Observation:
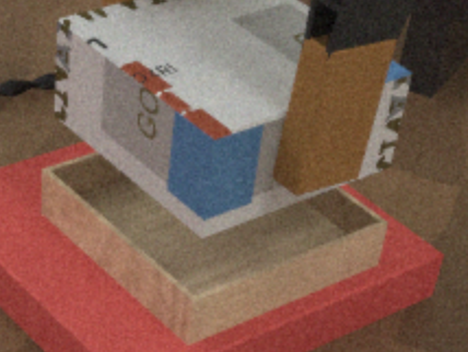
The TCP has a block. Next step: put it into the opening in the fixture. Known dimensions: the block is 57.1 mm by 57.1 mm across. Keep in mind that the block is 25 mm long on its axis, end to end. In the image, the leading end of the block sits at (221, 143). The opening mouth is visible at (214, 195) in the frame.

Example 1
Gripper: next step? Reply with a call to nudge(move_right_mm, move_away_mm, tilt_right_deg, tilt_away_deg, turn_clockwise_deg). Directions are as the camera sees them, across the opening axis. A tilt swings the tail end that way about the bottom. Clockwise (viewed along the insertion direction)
nudge(0.1, -0.1, 0, 0, 0)
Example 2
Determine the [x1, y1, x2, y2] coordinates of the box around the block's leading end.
[58, 64, 385, 238]
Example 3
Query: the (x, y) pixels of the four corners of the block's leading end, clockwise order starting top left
(58, 118), (237, 64), (385, 169), (202, 238)
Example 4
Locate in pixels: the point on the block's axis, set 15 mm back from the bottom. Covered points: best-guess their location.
(228, 86)
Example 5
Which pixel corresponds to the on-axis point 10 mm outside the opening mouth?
(219, 160)
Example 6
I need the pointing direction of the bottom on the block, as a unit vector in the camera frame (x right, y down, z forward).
[-0.09, 0.70, 0.71]
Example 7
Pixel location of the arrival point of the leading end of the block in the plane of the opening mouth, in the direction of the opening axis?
(214, 195)
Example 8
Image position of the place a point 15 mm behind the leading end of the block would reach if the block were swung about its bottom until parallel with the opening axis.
(228, 86)
